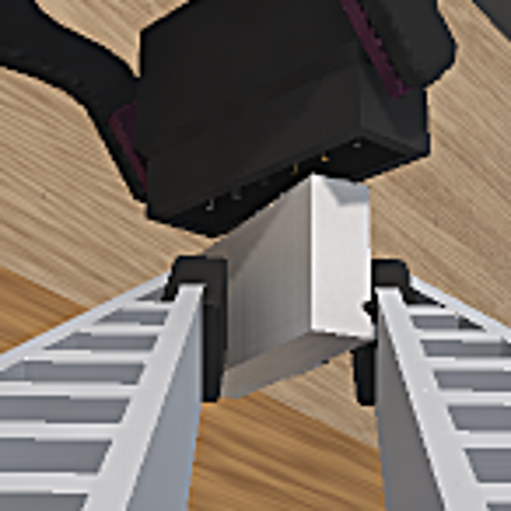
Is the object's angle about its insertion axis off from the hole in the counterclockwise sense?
Yes.
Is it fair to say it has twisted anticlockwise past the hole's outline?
Yes
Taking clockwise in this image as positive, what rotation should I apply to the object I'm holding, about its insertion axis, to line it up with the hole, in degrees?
+16°
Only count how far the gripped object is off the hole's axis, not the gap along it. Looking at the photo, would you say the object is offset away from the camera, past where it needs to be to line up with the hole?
Yes
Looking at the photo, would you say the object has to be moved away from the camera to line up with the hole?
No
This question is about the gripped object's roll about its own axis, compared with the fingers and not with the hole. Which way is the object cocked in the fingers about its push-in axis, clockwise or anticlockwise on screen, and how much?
clockwise, 27°
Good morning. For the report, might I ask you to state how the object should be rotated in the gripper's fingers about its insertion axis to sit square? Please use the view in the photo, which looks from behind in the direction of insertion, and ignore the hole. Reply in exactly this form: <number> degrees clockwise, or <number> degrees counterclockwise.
27 degrees counterclockwise
